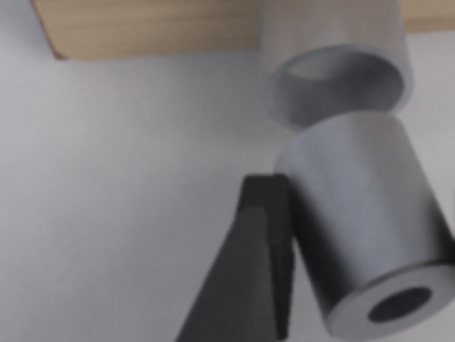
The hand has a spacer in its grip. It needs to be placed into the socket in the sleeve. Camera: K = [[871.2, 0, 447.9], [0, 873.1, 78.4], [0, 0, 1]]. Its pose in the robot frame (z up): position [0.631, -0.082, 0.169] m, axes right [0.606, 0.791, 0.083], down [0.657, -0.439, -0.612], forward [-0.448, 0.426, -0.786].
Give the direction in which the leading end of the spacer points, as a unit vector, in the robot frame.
[-0.97, 0.26, 0.00]
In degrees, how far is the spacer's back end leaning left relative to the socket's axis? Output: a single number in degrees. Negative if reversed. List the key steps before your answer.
Leading end at x=340, y=154
30 mm back along its center line: x=396, y=295
If it were straight, that would be at x=360, y=304
The difference has a component of 37.5 px right
At about 5.96 px/mm, that's 37.5 / 5.96 = 6.3 mm
Its back end leans asin(6.3 / 30) = 12° that way, so its leading end points left
Final answer: -12
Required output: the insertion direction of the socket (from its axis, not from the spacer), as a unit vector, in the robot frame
[-0.89, 0.45, 0.00]
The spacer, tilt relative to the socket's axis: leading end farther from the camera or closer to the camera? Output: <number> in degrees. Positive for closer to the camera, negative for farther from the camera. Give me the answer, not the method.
1
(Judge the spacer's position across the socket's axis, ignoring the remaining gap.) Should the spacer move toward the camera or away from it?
away
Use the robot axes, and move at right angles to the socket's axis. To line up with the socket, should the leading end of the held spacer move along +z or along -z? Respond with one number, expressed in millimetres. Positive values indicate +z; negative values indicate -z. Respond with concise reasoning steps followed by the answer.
Move right ≈ 1.2 mm, along [0.45, 0.89, 0.06]
Move farther from the camera ≈ 2.1 mm, along [0.03, 0.05, -1.00]
z: 1.2 × 0.06 + 2.1 × -1.0 = -2.0 mm
Final answer: -2.0
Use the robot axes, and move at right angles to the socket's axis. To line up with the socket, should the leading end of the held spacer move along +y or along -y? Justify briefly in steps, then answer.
Move right ≈ 1.2 mm, along [0.45, 0.89, 0.06]
Move farther from the camera ≈ 2.1 mm, along [0.03, 0.05, -1.00]
y: 1.2 × 0.89 + 2.1 × 0.05 = 1.2 mm
Final answer: +y
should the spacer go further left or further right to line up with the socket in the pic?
further right
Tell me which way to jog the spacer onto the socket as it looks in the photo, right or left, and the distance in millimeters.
Right, 1.2 millimeters
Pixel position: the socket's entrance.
x=339, y=93
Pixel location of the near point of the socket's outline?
x=334, y=52
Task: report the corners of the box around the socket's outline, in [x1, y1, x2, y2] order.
[272, 51, 403, 131]
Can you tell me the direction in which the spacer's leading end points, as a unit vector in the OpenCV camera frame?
[-0.38, -0.75, 0.54]
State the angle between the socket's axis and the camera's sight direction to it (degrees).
53°
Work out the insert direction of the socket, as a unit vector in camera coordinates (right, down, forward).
[-0.18, -0.79, 0.59]
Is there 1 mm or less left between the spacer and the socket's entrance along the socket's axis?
No
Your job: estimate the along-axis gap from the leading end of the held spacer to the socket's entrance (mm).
15.9 mm
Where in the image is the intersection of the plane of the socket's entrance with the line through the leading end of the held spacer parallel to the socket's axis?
x=332, y=87
